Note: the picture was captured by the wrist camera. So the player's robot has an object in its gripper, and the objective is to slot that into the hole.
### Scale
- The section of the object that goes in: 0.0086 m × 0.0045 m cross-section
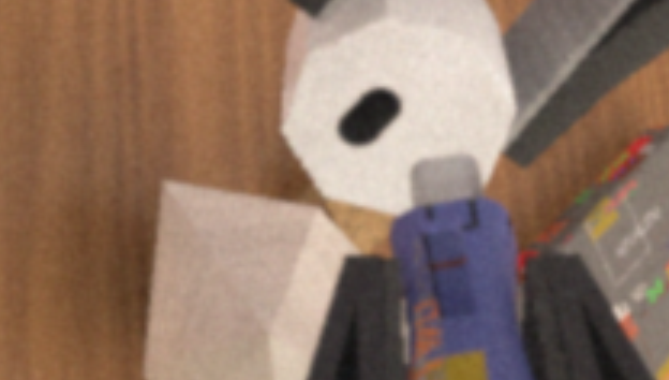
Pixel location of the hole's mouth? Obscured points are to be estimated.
[369, 117]
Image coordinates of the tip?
[444, 170]
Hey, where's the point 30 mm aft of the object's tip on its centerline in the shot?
[468, 370]
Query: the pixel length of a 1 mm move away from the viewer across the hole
6.7
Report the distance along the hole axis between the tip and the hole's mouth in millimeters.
10.6 mm
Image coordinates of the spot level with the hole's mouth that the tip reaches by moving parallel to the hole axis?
[438, 116]
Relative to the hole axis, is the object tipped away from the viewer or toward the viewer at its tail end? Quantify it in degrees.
0.0°
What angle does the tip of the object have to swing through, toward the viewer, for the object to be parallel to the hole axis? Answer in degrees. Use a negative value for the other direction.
0.0
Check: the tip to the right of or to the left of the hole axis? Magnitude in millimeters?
right, 8.7 mm
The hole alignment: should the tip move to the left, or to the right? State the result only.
left
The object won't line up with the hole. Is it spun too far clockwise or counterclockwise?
It's spun 39.6° too far clockwise.
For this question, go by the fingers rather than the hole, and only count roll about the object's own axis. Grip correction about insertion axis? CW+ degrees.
+10.8°
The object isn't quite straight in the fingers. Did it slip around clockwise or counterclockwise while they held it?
It slipped around counterclockwise, 10.8 degrees.
